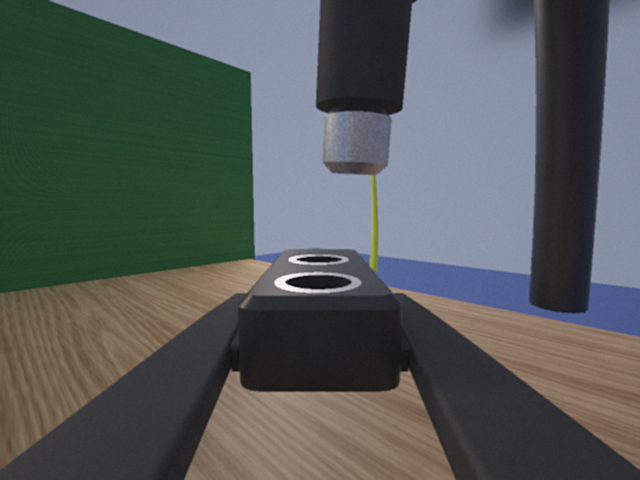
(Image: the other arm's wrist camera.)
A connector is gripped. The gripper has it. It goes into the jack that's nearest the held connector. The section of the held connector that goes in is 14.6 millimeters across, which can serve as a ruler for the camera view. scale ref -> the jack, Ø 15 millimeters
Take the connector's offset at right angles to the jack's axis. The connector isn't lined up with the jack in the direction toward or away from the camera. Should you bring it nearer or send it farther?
Nearer

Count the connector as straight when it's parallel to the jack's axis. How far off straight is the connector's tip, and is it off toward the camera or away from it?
4°, away from the camera

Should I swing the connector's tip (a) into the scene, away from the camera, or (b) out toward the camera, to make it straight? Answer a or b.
b

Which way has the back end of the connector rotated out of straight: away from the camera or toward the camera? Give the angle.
Toward the camera, 4°

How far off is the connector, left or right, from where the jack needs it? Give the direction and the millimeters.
7.9 mm right

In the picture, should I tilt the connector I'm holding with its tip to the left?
No
